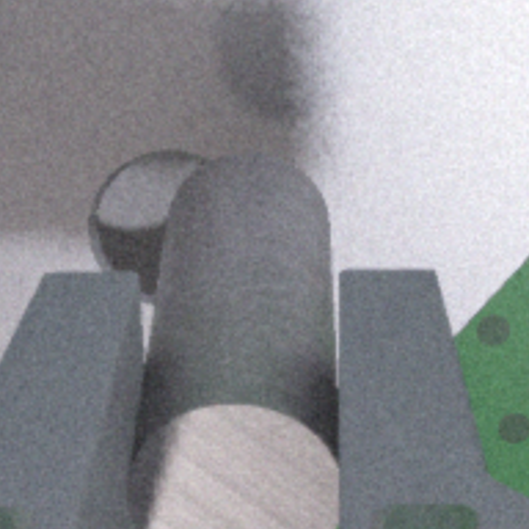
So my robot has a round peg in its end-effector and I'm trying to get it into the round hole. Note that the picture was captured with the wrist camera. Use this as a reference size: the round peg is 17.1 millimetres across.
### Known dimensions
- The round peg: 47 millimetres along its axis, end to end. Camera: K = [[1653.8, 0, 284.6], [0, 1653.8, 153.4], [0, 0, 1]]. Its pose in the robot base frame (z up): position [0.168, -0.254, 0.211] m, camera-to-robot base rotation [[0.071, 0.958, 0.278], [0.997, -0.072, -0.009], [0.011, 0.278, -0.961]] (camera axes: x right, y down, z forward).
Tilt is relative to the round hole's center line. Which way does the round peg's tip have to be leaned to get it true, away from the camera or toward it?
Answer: Away
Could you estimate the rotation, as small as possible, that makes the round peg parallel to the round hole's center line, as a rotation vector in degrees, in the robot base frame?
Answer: [-1, -8, 0]
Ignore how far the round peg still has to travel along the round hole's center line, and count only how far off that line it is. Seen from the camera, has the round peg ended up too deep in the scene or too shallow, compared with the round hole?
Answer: Too shallow
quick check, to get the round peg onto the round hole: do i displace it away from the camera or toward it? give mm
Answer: away from the camera, 7.1 mm
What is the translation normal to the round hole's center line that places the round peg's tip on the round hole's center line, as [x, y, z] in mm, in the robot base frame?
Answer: [5.5, -9.5, 0.0]
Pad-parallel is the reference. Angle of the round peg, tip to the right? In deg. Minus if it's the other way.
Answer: -2
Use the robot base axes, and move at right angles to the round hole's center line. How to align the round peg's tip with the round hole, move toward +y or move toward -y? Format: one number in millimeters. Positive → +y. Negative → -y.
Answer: -9.5
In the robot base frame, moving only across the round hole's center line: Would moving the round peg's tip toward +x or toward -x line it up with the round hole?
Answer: +x
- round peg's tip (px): [248, 227]
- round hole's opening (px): [171, 230]
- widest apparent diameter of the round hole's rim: 152 px
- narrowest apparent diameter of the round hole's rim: 143 px
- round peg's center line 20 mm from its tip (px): [243, 323]
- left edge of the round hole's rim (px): [95, 222]
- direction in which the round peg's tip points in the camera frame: [0.00, -0.41, 0.91]
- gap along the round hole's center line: 17.2 mm
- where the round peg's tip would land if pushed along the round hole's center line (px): [250, 179]
